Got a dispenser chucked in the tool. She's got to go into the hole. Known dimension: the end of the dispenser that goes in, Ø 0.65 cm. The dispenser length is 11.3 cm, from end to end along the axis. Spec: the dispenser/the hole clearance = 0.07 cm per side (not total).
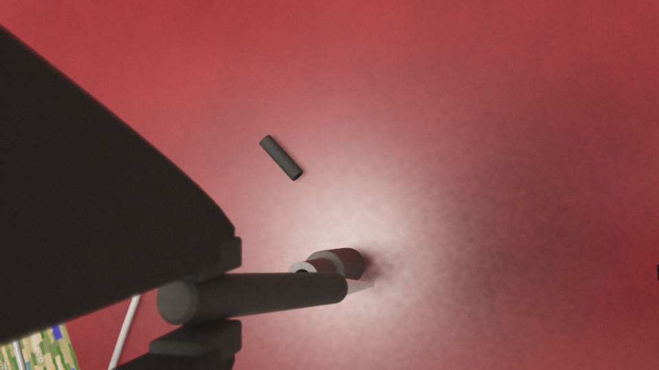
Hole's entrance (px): x=302, y=278
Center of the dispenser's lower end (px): x=372, y=284
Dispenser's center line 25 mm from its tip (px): x=347, y=286
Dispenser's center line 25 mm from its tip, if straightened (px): x=361, y=291
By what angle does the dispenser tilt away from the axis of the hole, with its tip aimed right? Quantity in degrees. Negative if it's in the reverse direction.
11
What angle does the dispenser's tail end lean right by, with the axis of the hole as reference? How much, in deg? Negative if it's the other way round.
-11
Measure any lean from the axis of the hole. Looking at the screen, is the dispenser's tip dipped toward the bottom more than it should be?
Yes
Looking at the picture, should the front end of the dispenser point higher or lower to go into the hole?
higher
